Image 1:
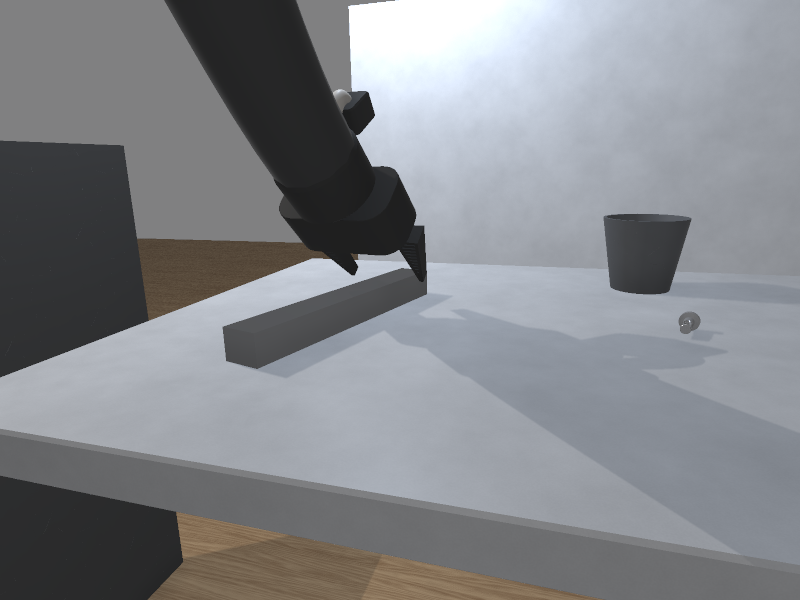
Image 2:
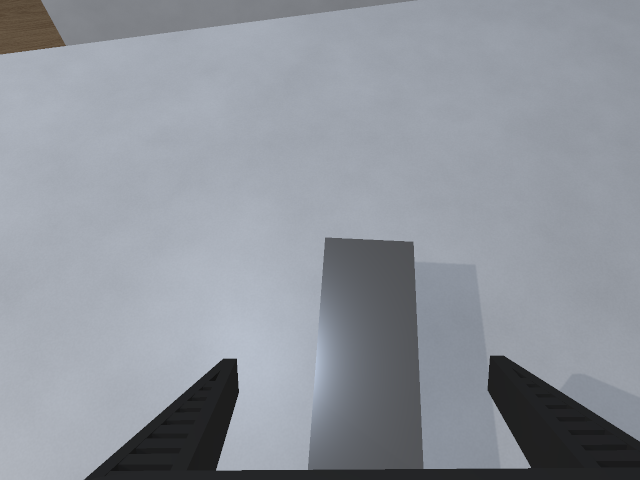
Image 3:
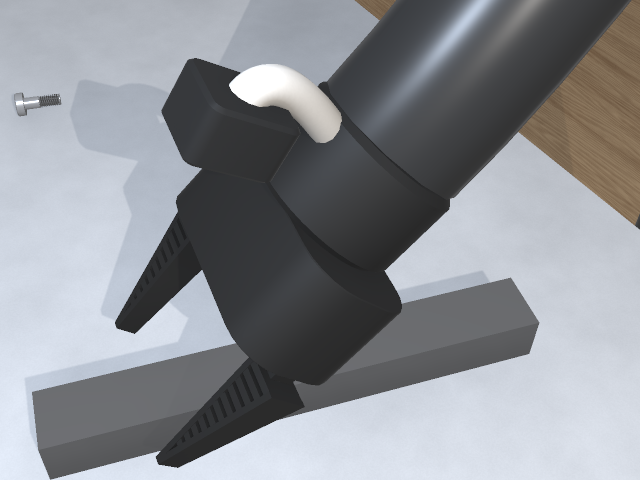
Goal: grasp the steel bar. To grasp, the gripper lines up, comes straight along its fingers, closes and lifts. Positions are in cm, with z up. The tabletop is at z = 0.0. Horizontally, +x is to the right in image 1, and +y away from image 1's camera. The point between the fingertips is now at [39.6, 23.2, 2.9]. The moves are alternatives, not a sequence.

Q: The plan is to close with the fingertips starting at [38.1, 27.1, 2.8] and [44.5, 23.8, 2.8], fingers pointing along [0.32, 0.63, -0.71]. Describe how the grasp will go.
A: It slips out of the fingers as they lift.

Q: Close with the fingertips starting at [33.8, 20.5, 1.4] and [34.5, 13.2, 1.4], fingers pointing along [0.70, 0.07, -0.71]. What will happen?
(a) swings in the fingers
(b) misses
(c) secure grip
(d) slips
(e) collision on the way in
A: e

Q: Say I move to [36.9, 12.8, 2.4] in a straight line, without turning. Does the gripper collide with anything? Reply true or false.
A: true
